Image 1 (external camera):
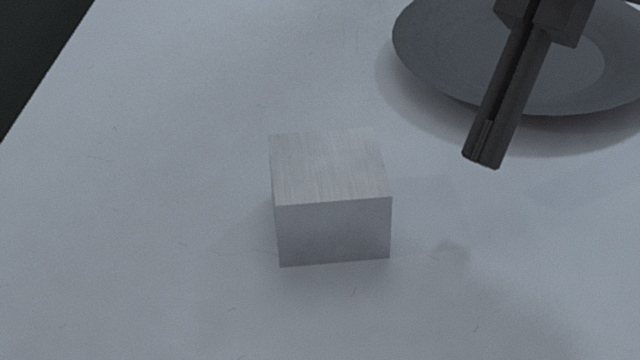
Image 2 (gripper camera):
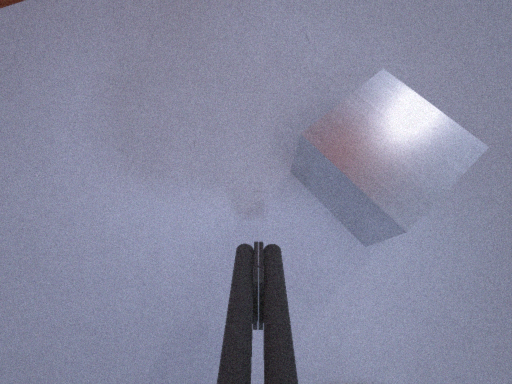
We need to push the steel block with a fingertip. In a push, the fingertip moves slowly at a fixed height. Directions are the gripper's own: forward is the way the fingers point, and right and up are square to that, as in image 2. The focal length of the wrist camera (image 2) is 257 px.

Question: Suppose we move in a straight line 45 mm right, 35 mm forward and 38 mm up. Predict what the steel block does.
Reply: It slides, and turns clockwise by about 15° (seen from above).
